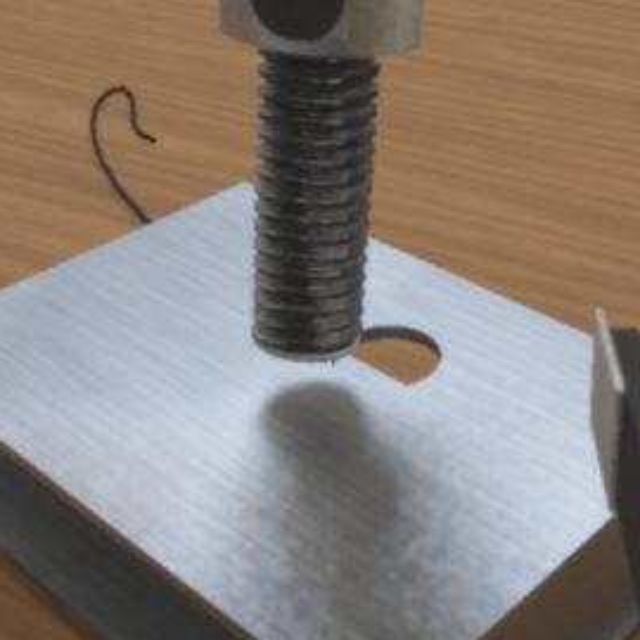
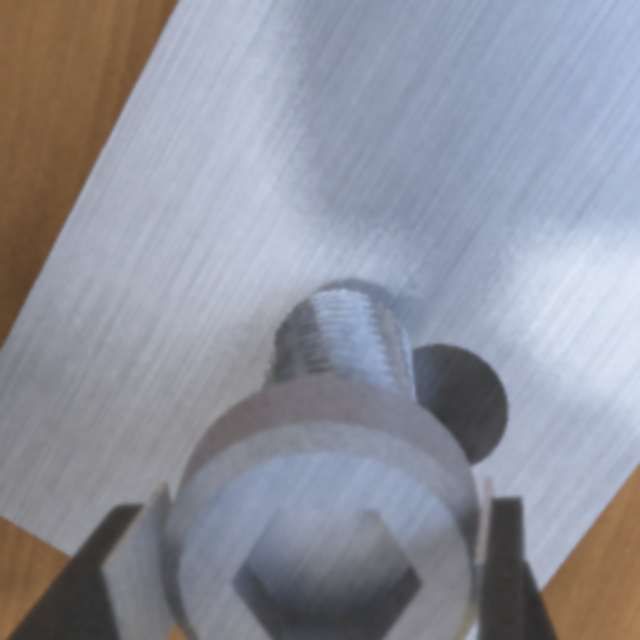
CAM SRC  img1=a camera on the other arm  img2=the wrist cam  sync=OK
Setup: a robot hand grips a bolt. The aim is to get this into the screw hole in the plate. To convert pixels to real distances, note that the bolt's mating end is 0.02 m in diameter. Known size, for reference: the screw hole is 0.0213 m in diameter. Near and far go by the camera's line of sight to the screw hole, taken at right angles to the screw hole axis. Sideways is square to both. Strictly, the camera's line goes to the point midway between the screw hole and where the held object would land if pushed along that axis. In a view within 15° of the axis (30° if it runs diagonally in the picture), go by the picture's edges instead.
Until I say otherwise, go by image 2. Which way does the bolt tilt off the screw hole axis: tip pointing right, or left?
left
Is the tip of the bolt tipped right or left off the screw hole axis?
left
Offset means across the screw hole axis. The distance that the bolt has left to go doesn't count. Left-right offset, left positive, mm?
17.2 mm
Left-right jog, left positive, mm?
-17.2 mm
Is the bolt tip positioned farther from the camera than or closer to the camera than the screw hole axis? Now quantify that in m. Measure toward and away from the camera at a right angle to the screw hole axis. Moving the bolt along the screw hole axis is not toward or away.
closer, 0.0037 m
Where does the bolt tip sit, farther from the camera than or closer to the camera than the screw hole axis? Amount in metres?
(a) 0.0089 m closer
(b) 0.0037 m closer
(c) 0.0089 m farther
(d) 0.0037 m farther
b
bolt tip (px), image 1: (306, 339)
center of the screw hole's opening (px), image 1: (386, 355)
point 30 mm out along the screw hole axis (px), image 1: (379, 216)
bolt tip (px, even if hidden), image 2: (342, 353)
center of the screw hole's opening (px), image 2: (442, 409)
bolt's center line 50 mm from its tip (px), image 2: (332, 504)
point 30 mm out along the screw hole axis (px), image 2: (419, 472)
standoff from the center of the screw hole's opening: 0.0118 m
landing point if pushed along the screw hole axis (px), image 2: (356, 335)
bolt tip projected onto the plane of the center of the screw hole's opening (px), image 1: (311, 392)
